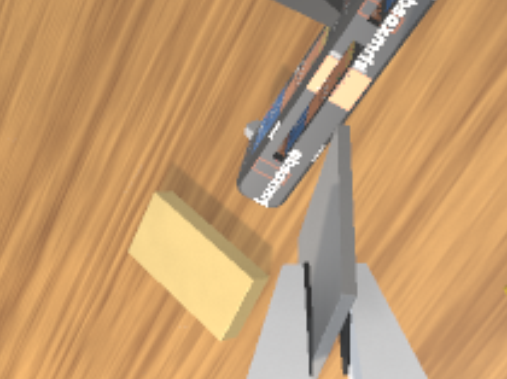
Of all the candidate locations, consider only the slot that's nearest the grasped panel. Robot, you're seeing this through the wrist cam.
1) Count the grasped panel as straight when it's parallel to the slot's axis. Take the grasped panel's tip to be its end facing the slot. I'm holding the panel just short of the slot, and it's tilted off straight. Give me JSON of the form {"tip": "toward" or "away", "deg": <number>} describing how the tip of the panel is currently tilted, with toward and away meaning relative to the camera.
{"tip": "toward", "deg": 9}
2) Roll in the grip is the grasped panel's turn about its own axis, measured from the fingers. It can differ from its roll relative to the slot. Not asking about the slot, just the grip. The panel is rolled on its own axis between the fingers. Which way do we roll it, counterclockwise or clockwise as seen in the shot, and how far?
Counterclockwise, 12°
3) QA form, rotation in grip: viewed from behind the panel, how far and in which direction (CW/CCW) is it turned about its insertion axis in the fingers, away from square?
12° CW
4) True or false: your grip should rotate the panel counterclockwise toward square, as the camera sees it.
True
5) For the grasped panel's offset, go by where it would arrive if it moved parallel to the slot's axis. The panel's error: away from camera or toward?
Away from the camera.
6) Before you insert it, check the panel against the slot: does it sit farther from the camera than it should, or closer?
Farther
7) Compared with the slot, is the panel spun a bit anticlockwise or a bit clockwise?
anticlockwise
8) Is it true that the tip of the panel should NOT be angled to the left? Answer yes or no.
yes
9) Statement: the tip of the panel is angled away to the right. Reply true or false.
false
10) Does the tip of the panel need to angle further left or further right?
Further right
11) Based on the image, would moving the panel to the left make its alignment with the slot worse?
No
